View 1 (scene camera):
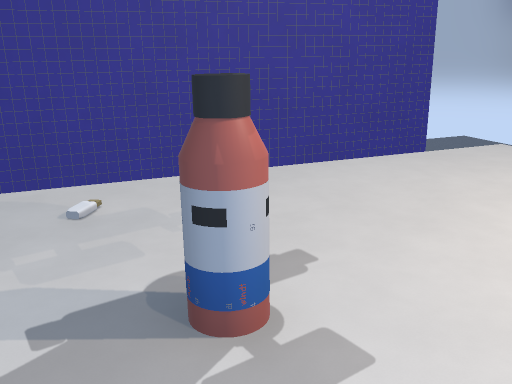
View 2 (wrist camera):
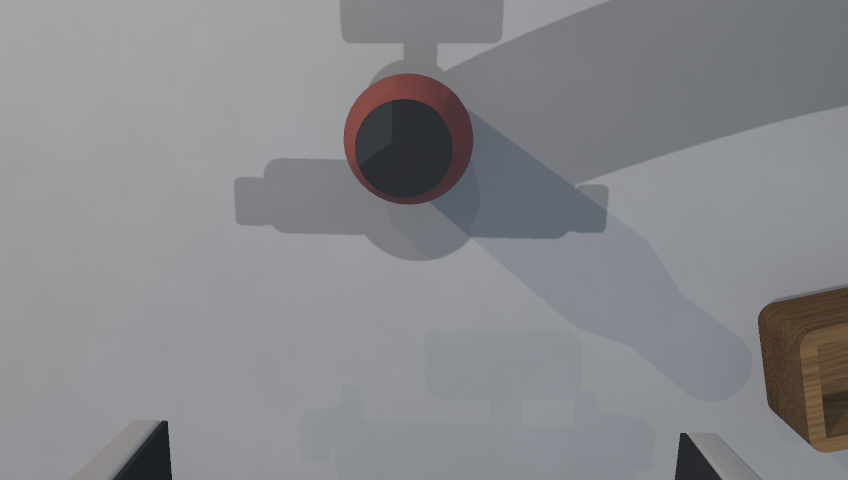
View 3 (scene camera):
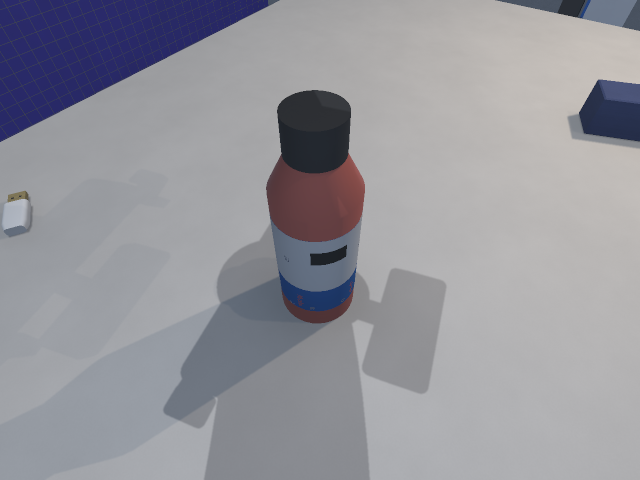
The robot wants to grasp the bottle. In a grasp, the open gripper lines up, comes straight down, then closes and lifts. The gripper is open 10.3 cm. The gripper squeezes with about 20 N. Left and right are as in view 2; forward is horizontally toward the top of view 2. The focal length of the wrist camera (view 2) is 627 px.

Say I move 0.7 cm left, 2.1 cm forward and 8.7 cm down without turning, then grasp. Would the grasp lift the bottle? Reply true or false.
false

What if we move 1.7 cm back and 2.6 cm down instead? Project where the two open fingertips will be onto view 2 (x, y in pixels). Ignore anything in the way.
(218, 460) and (630, 469)

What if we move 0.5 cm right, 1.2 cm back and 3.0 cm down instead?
(241, 430) and (645, 440)

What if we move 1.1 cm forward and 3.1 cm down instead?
(216, 347) and (631, 357)

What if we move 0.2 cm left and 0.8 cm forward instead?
(156, 420) and (668, 432)

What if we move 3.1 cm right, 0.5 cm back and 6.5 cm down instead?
(357, 352) and (694, 360)

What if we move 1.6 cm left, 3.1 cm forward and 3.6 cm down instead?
(153, 265) and (566, 274)

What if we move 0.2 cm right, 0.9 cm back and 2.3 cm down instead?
(218, 436) and (643, 446)
